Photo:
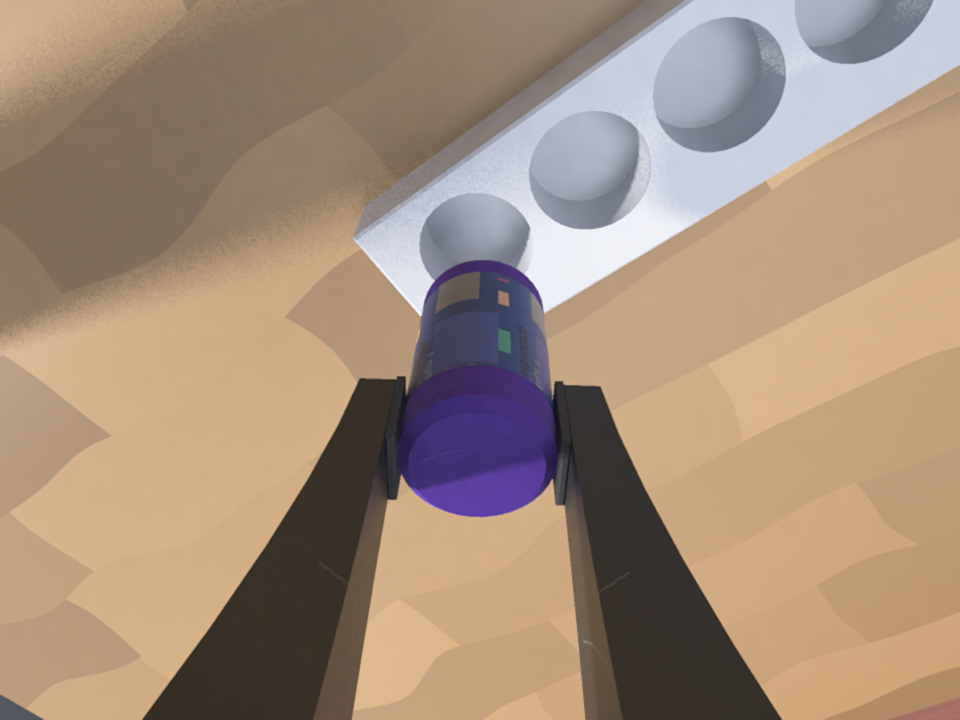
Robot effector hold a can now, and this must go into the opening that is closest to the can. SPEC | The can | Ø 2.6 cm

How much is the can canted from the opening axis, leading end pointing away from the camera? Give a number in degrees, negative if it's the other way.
0
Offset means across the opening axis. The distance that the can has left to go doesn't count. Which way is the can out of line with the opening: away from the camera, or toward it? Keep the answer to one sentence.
It is out of line toward the camera.
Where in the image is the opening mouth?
(476, 247)
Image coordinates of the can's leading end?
(483, 310)
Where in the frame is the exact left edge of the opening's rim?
(419, 245)
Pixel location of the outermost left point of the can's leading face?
(433, 307)
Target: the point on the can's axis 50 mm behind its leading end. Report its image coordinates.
(477, 463)
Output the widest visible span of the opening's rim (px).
114 px
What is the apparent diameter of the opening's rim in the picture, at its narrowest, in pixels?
105 px
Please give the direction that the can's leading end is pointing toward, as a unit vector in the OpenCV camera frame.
[0.03, -0.55, 0.84]
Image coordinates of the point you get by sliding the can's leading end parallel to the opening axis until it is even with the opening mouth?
(485, 244)
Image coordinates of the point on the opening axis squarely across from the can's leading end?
(472, 313)
